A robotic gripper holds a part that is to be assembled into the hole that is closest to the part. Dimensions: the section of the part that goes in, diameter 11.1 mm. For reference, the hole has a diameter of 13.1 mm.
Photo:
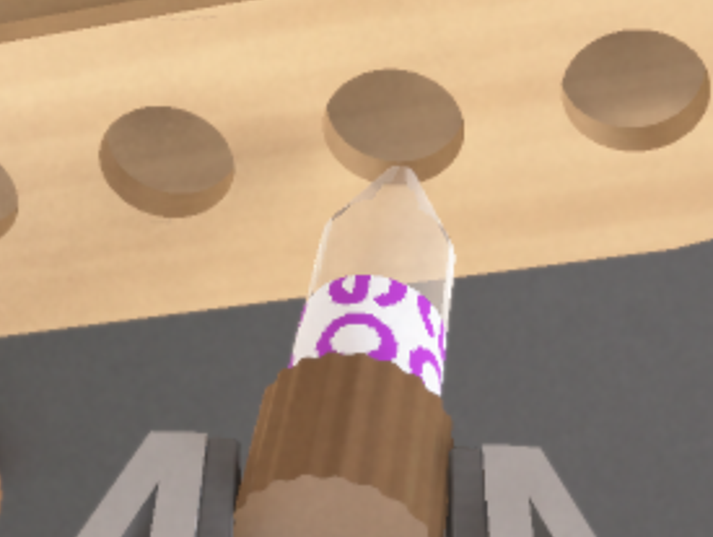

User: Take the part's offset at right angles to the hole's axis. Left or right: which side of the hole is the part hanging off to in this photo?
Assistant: right
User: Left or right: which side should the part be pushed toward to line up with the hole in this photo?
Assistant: left
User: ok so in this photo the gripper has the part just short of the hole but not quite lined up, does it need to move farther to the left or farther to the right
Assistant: farther to the left
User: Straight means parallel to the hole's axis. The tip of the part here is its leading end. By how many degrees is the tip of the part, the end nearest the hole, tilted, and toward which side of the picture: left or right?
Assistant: 4° to the right
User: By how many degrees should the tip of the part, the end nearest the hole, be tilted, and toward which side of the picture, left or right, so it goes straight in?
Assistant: 4° to the left
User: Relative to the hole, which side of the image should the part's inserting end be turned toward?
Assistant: Left
